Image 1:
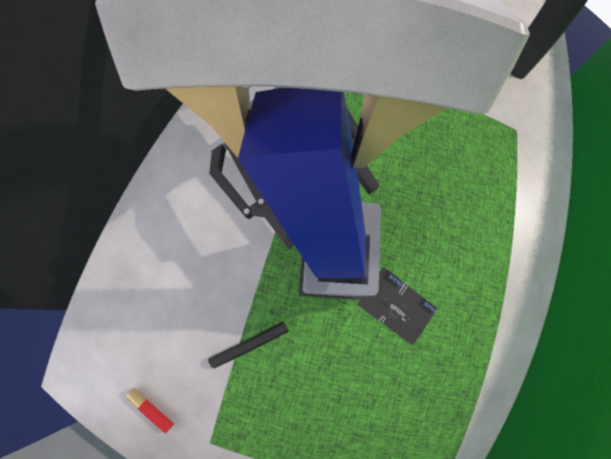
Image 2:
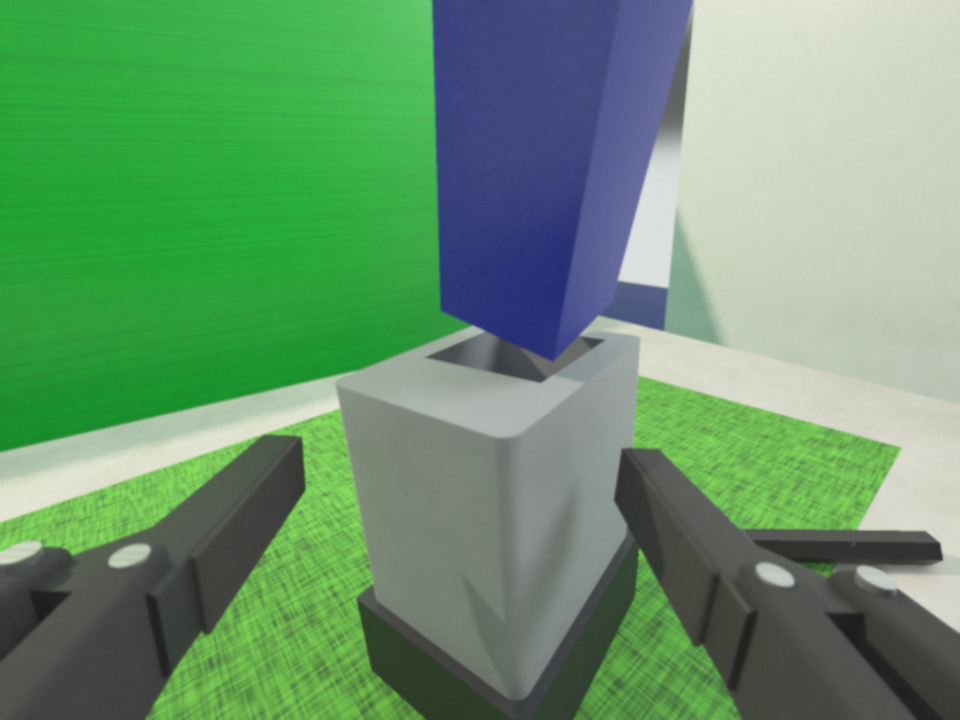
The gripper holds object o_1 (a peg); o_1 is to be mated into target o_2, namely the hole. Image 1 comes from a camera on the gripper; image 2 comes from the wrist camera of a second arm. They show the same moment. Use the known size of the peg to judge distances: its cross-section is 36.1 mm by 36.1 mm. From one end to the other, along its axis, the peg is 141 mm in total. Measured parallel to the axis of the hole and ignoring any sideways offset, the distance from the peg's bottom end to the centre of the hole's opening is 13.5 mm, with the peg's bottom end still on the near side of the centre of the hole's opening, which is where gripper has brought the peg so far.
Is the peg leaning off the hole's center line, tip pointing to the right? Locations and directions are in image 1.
yes
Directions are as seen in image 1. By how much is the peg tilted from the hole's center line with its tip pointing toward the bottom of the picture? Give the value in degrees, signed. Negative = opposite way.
13.3
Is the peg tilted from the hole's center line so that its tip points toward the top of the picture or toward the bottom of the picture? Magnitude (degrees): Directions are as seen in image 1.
13.3° down
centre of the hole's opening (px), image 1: (344, 257)
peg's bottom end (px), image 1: (341, 254)
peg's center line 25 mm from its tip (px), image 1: (336, 241)
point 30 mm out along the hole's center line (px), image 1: (351, 252)
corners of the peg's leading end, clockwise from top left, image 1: (319, 233), (365, 232), (365, 277), (316, 277)
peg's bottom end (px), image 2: (528, 306)
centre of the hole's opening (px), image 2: (516, 348)
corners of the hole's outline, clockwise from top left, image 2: (423, 357), (500, 325), (606, 339), (541, 383)
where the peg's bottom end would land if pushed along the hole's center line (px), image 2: (529, 350)
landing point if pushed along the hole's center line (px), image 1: (338, 257)
